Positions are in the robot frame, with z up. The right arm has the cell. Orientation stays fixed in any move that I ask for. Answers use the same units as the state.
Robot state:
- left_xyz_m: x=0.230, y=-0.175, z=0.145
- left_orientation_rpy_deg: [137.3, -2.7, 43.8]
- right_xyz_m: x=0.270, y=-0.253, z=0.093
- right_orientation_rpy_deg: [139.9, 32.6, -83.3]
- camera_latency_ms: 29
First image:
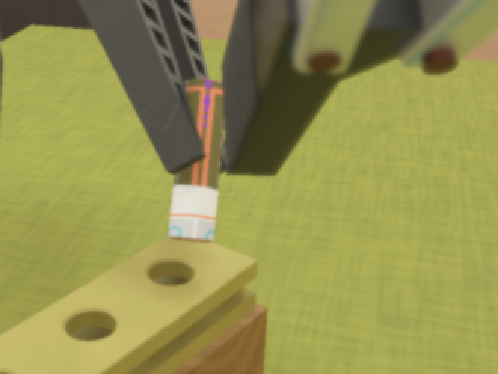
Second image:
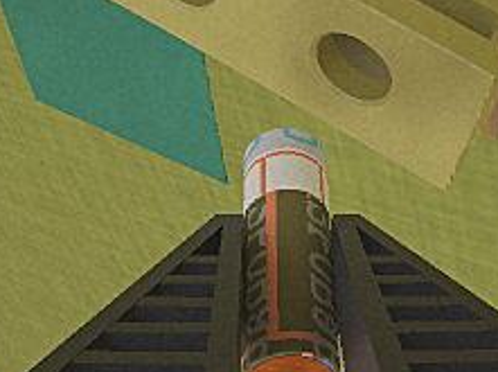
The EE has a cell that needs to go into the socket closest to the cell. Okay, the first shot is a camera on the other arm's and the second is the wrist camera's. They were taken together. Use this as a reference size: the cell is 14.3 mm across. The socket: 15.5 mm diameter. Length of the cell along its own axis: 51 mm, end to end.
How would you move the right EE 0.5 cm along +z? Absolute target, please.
x=0.270, y=-0.253, z=0.098
